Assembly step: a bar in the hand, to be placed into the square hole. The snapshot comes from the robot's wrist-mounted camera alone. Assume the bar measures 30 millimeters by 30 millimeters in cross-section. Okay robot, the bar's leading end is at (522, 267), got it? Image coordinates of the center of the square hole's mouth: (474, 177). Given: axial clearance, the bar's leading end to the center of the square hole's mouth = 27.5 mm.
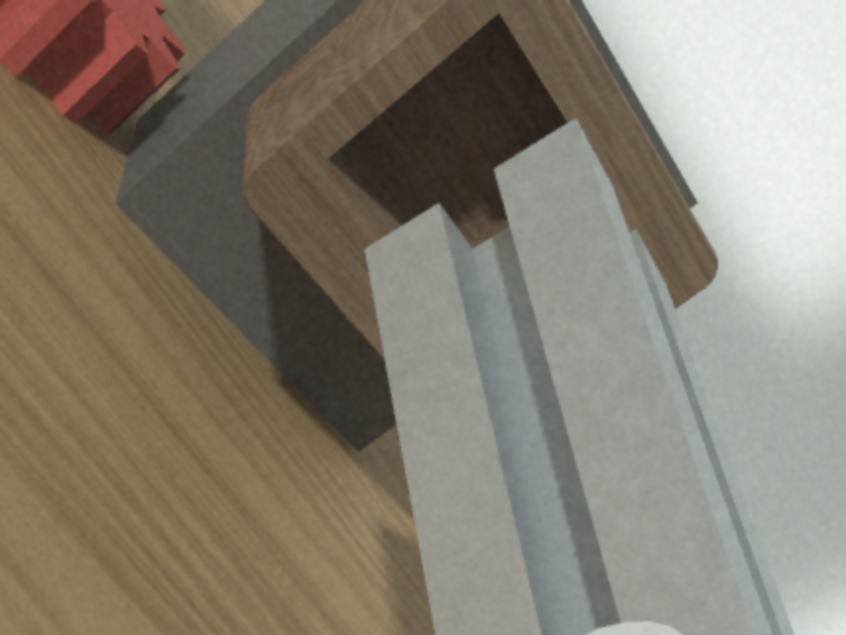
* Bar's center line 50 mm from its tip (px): (607, 572)
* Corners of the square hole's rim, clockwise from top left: (327, 159), (498, 12), (613, 194), (453, 315)
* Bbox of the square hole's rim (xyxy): [327, 12, 613, 315]
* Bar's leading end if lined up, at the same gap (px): (500, 253)
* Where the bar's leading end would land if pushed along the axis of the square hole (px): (493, 190)
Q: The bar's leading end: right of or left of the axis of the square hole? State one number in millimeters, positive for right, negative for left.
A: 2
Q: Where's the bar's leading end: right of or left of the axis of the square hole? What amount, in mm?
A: Right, 2 mm
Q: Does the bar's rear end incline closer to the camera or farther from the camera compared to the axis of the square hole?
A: Farther
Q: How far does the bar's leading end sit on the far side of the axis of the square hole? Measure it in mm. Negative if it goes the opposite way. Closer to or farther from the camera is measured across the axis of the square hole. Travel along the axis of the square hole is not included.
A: 3
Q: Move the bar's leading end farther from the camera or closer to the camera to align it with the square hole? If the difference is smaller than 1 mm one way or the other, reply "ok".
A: Closer
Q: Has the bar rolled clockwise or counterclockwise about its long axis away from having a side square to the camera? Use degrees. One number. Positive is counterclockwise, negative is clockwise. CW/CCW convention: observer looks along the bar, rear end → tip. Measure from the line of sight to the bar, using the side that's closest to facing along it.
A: 15
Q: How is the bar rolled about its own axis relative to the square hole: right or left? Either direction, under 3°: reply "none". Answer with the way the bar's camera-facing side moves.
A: Right
